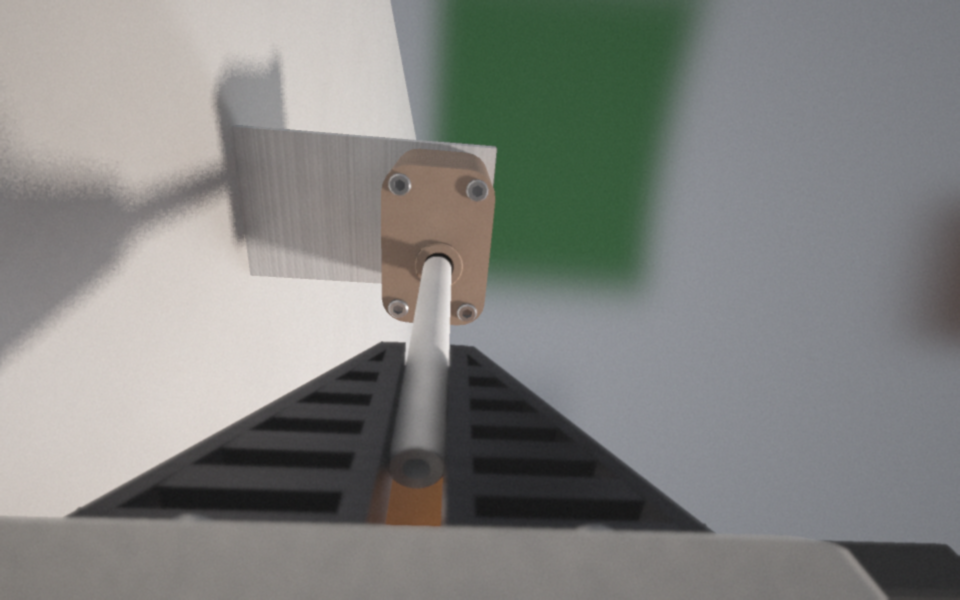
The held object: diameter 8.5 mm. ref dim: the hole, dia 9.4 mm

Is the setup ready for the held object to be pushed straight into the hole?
Yes. It's lined up and straight, so guide it straight in.
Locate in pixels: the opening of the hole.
(438, 266)
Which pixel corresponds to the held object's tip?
(437, 269)
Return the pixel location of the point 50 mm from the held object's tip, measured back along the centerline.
(427, 360)
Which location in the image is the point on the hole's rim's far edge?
(437, 280)
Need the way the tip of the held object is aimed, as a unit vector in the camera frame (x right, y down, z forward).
[-0.04, -0.43, 0.90]
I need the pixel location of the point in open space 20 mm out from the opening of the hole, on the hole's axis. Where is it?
(436, 293)
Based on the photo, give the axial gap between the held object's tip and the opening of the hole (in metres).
0.0028 m
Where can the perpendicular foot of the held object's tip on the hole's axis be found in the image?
(438, 270)
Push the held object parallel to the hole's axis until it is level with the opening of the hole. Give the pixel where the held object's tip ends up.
(437, 266)
